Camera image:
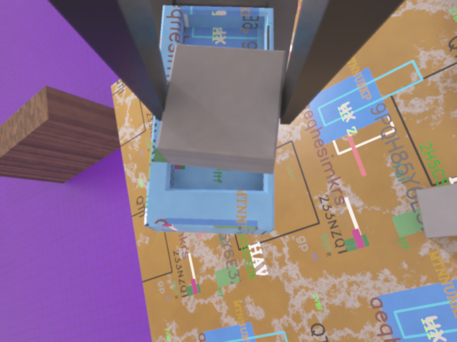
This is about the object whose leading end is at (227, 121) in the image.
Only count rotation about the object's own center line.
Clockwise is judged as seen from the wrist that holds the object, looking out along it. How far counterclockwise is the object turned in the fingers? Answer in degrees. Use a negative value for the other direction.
-5.6
